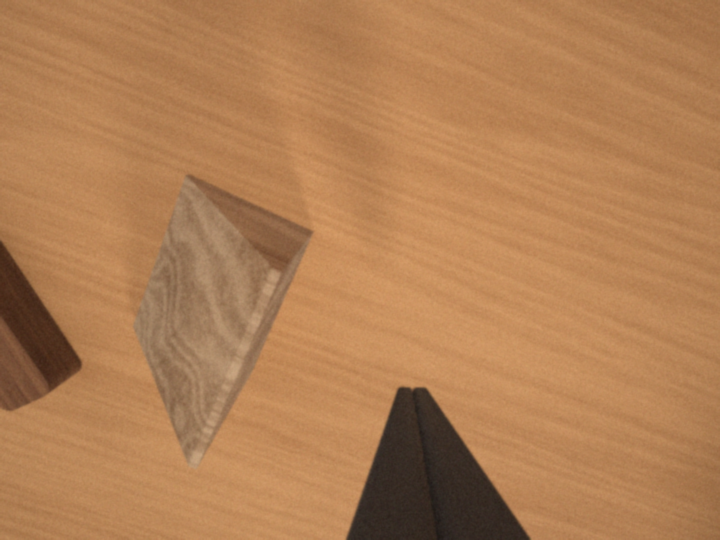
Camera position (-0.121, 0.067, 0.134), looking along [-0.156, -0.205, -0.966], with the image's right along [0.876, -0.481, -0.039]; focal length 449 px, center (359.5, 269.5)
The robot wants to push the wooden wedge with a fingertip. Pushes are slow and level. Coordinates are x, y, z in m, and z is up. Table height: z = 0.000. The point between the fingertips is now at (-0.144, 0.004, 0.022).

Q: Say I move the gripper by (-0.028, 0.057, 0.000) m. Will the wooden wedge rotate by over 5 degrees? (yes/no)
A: yes
